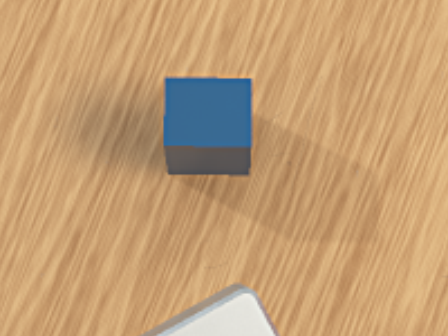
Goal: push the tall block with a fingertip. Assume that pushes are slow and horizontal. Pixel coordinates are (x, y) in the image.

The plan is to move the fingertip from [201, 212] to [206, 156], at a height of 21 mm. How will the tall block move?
It slides along with almost no turn.
